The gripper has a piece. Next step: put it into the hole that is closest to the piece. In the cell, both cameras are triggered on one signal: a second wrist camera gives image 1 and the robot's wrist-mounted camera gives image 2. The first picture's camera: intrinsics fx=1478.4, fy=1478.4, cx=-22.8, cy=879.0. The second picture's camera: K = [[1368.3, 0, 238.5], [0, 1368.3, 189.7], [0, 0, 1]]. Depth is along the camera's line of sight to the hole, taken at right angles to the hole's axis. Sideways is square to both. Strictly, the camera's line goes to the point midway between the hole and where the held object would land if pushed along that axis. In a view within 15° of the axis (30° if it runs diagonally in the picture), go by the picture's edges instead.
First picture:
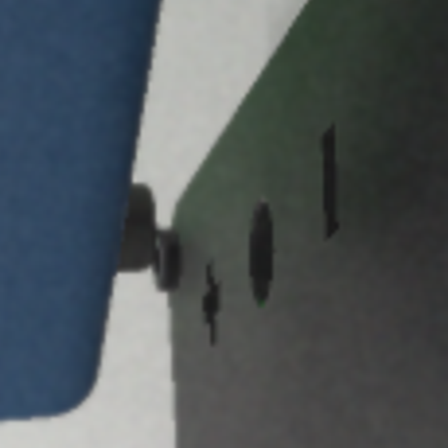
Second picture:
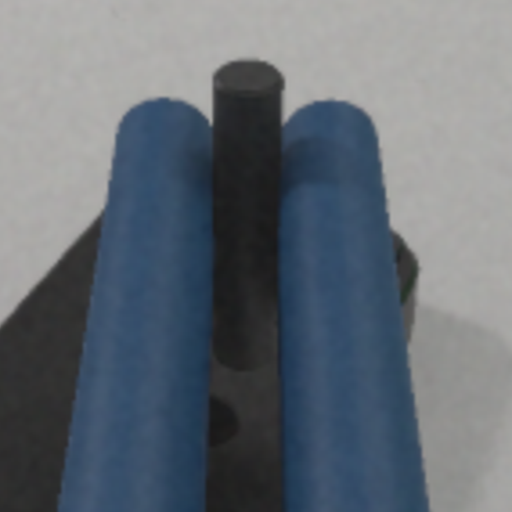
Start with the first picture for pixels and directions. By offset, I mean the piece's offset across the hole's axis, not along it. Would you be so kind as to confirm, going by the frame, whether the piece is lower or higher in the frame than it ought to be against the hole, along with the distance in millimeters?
Higher, 2 mm

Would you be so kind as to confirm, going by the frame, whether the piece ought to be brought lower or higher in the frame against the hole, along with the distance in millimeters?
Lower, 2 mm

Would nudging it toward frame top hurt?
Yes

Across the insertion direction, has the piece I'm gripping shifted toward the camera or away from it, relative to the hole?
It has shifted away from the camera.
